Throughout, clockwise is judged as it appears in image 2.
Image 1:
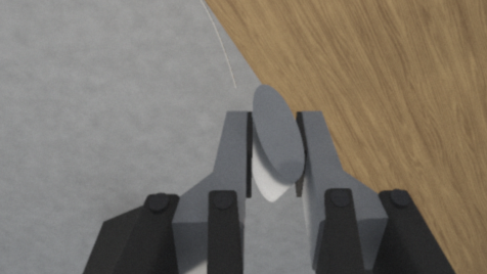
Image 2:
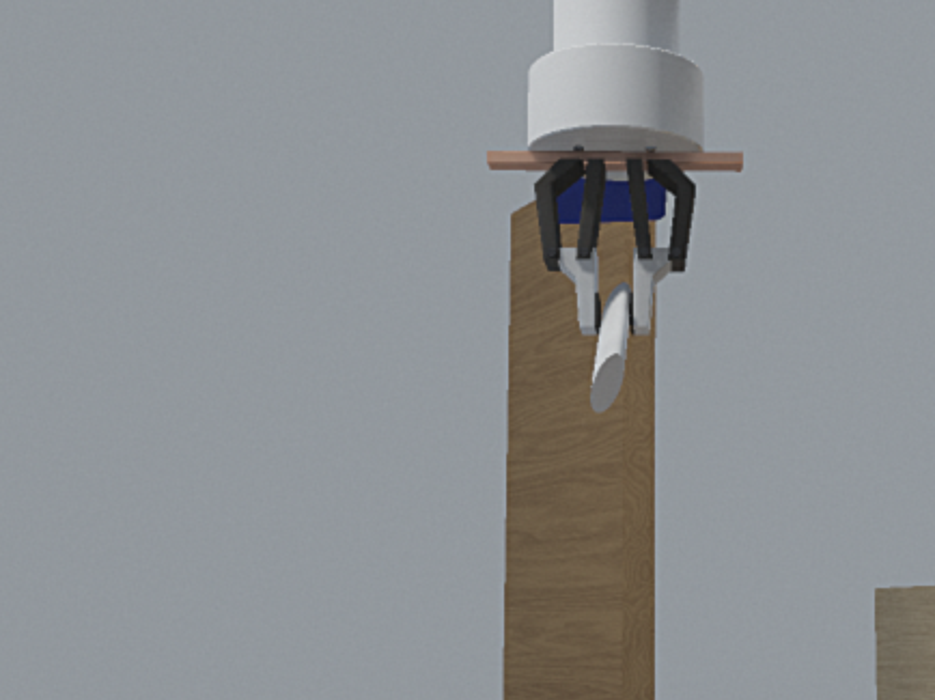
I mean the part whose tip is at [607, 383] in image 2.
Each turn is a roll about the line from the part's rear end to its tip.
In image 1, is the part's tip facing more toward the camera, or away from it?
Away
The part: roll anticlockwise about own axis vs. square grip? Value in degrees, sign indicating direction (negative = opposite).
-20
